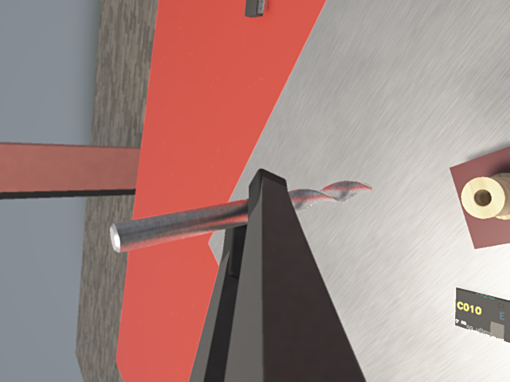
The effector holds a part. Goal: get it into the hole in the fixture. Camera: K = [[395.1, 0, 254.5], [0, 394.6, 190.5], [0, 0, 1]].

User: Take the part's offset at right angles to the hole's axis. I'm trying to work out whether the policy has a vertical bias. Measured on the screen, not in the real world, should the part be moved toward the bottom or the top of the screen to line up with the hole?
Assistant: Bottom
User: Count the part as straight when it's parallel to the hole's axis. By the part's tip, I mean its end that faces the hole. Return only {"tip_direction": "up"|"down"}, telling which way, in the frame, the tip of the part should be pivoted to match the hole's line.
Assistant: {"tip_direction": "down"}
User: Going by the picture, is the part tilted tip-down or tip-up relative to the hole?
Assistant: tip-up
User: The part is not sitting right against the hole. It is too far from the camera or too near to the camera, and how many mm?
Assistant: Too far from the camera, by 4.5 mm.
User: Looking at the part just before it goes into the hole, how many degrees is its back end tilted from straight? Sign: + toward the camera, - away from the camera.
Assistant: -6°
